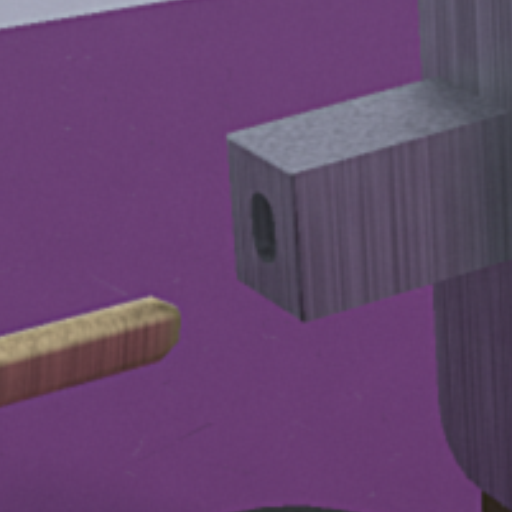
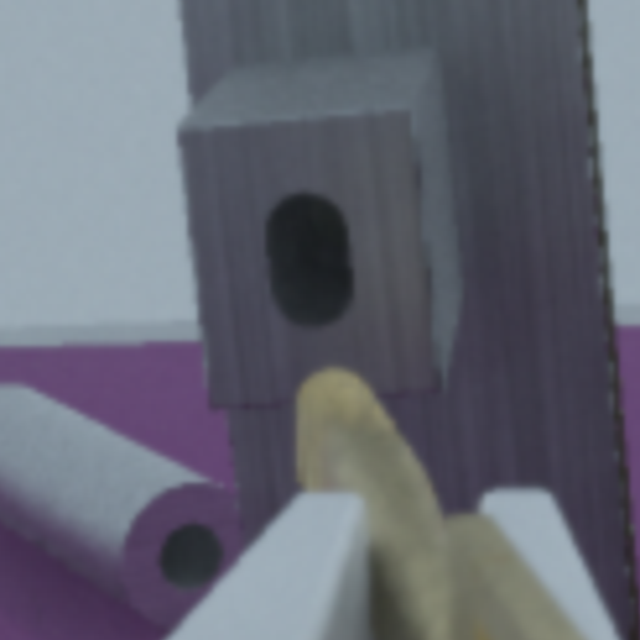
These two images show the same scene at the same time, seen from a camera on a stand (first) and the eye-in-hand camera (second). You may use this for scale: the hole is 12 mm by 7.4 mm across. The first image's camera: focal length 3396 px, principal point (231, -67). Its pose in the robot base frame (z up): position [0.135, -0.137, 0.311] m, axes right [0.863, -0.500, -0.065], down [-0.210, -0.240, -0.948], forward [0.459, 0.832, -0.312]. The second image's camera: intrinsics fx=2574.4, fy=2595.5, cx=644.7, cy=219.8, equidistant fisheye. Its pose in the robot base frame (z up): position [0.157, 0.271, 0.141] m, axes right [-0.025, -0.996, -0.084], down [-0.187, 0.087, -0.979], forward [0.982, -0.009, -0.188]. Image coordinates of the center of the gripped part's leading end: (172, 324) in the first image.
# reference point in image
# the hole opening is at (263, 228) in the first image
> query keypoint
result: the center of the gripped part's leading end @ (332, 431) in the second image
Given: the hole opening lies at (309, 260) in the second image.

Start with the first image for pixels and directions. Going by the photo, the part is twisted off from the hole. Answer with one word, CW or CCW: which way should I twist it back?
CCW
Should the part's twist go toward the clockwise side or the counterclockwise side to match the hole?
counterclockwise
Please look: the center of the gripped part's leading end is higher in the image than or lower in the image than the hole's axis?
Lower
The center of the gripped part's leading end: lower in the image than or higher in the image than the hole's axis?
Lower
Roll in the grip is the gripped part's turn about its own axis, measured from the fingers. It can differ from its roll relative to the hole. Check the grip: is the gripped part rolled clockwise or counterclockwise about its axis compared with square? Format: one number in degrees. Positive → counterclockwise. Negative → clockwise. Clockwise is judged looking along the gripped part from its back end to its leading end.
1
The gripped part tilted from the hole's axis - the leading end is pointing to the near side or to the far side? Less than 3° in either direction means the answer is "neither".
Far side
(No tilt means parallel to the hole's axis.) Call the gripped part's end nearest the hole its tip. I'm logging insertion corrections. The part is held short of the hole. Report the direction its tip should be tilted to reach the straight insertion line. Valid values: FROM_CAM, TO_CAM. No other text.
TO_CAM
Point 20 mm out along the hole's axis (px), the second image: (283, 311)
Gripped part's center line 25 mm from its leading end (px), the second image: (356, 479)
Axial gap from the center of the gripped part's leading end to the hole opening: 1.9 cm
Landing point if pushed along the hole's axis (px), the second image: (352, 373)
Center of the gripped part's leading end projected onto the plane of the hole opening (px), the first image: (276, 293)
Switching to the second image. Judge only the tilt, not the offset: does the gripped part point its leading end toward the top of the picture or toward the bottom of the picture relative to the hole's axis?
Down
